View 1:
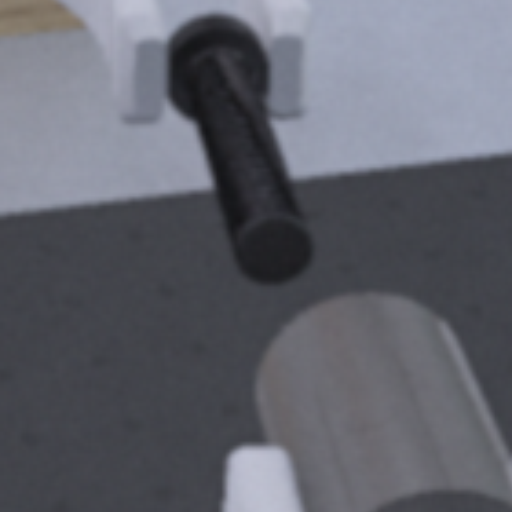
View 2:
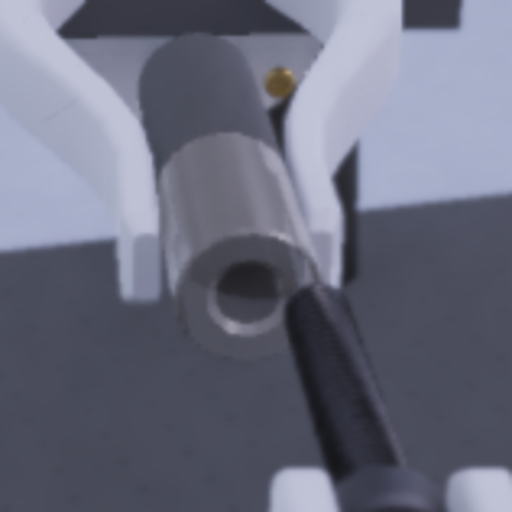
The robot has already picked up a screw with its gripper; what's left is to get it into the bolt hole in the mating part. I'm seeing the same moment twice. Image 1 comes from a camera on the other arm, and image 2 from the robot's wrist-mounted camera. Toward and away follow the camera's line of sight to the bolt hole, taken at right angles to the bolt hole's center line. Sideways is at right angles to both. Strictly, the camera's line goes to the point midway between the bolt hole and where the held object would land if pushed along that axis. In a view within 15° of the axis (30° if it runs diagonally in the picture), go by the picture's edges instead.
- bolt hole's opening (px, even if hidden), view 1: (358, 381)
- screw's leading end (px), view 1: (274, 251)
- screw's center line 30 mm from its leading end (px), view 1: (221, 90)
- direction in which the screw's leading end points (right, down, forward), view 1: [0.02, 0.46, -0.89]
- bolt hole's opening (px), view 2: (249, 298)
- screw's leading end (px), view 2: (315, 310)
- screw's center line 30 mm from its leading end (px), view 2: (376, 500)
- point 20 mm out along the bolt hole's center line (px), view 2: (276, 406)
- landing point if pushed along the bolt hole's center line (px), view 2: (297, 255)
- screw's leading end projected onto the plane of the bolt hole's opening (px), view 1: (299, 326)
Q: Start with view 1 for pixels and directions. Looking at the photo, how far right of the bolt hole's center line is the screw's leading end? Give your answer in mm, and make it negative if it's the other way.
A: -2.6
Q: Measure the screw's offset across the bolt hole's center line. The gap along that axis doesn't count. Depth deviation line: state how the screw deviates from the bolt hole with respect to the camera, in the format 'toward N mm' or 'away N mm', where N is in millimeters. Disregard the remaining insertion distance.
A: toward 5.6 mm
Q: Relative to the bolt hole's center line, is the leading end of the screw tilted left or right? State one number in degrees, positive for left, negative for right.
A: 0
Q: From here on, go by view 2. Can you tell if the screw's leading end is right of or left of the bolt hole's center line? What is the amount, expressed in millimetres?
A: right, 5.4 mm
